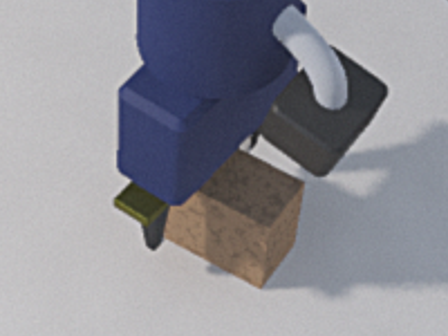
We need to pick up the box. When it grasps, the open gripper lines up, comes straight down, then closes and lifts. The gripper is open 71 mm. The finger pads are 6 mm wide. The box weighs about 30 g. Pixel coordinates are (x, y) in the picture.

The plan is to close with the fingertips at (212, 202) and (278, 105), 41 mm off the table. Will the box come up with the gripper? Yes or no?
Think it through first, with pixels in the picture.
Way in: a finger hits the box at (219, 191).
Answer: No
